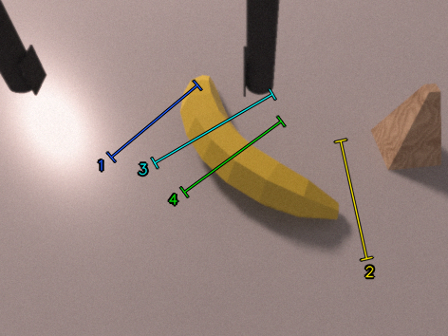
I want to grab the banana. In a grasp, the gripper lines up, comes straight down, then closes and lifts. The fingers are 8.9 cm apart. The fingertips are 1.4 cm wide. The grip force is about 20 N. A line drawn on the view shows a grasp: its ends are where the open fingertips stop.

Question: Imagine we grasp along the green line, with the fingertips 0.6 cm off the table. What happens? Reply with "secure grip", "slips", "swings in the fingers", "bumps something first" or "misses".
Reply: secure grip
